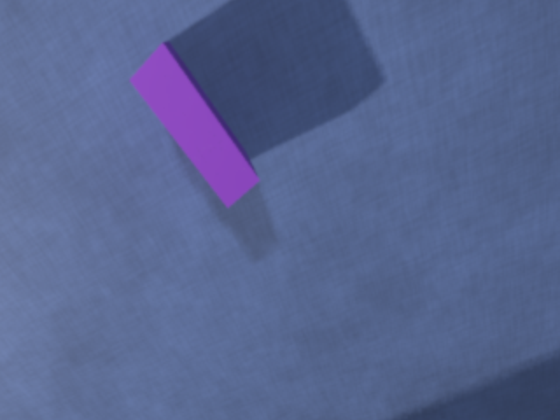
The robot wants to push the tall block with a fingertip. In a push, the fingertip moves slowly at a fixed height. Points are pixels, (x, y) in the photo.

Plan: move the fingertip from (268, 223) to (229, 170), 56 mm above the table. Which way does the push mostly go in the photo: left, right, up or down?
up

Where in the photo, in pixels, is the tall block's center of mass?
(197, 121)

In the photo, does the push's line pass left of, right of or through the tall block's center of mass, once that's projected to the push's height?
Through it

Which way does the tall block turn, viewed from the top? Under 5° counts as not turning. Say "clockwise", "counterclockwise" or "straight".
straight
